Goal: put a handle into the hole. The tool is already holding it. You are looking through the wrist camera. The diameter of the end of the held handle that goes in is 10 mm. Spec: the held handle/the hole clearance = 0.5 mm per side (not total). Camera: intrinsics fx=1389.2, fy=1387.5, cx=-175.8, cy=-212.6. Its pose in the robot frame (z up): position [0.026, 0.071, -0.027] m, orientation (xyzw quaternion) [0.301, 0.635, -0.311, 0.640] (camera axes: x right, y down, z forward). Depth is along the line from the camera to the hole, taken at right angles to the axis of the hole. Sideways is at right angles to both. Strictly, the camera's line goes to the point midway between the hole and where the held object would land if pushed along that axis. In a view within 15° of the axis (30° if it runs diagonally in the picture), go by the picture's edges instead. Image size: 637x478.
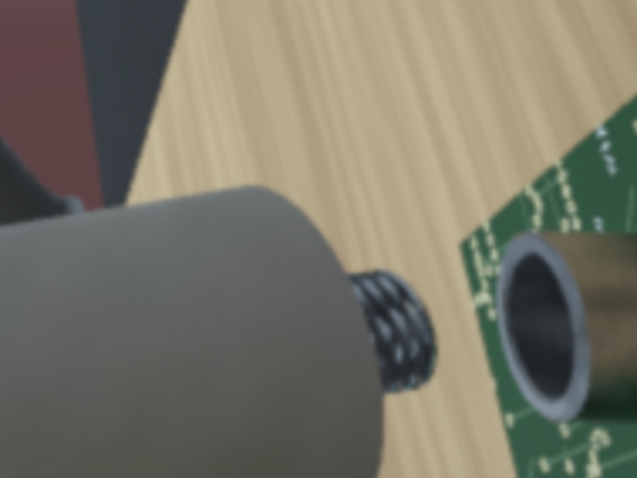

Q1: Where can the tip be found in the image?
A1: [400, 328]

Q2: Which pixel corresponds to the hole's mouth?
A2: [536, 324]

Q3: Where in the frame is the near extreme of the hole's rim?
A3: [570, 324]

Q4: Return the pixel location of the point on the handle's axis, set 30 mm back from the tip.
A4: [77, 382]

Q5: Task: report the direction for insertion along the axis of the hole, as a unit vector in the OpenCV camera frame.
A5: [1.00, 0.01, -0.01]

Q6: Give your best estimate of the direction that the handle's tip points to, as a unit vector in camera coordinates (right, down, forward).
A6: [0.96, -0.04, 0.27]

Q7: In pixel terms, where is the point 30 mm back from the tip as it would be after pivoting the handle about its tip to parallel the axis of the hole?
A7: [45, 322]

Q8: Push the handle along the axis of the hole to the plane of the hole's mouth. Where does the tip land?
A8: [501, 329]

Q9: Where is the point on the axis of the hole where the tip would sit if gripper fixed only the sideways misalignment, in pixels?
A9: [430, 323]

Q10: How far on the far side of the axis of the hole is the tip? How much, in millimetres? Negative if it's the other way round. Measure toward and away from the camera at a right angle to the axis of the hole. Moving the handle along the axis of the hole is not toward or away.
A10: +6.5

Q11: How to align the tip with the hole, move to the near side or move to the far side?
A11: Near side

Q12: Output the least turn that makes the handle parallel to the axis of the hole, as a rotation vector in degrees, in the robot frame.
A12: [15, 8, 0]

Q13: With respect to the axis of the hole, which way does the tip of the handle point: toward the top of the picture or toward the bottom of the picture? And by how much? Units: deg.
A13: Up, 8°

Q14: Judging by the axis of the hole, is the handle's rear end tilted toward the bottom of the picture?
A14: Yes

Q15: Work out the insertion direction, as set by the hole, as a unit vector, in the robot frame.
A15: [0.00, 0.00, -1.00]

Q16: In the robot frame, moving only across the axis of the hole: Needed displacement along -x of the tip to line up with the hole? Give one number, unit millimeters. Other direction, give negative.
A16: +5.8

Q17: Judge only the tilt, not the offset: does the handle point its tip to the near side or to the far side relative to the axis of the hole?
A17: Far side

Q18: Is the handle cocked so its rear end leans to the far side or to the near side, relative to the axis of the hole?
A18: Near side

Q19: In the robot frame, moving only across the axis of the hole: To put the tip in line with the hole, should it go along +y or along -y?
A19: +y

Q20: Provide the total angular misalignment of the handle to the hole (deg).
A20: 17°
